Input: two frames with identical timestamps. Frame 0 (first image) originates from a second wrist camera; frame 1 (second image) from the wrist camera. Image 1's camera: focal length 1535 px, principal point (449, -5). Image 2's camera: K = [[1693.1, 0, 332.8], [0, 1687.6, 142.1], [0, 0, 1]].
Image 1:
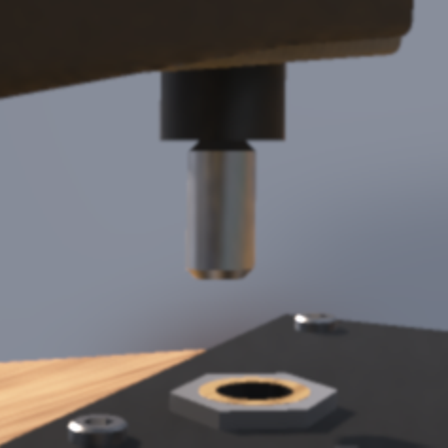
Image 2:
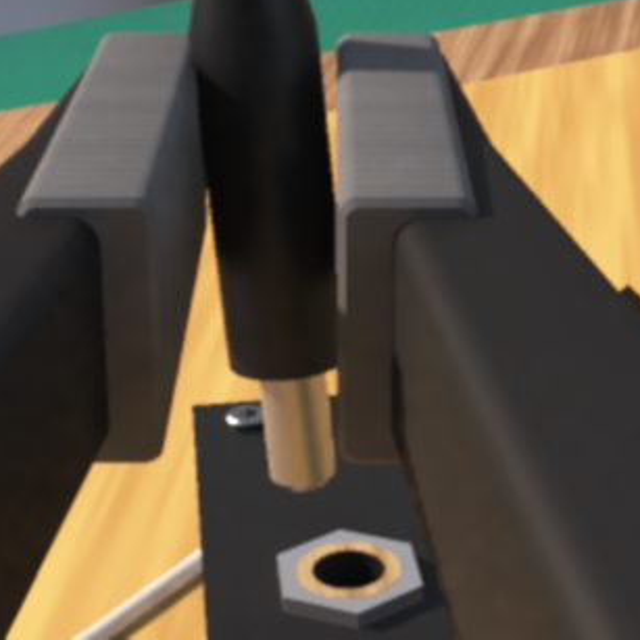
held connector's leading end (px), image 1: (220, 277)
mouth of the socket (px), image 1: (254, 391)
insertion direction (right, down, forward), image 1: [-0.05, 1.00, -0.01]
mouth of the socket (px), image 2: (348, 569)
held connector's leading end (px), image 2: (304, 481)
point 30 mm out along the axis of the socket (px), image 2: (338, 239)
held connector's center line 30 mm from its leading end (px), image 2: (264, 133)
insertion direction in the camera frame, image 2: [0.03, 0.96, 0.29]
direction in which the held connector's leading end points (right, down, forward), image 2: [0.10, 0.97, 0.24]
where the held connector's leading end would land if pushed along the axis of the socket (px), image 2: (308, 573)
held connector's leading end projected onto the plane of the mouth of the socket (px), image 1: (214, 386)
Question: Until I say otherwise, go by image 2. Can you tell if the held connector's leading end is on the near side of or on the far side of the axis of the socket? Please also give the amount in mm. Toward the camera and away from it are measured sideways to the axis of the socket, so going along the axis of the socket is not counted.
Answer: near side, 0.3 mm
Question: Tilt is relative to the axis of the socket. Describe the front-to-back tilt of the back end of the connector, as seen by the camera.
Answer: Leaning away from the camera
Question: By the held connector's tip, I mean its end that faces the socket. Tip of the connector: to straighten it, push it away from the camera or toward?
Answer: Away
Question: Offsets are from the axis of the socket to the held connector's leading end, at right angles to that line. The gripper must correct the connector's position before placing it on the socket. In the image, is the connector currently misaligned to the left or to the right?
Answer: To the left
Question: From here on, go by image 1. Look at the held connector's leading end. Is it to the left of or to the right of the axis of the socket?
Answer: left
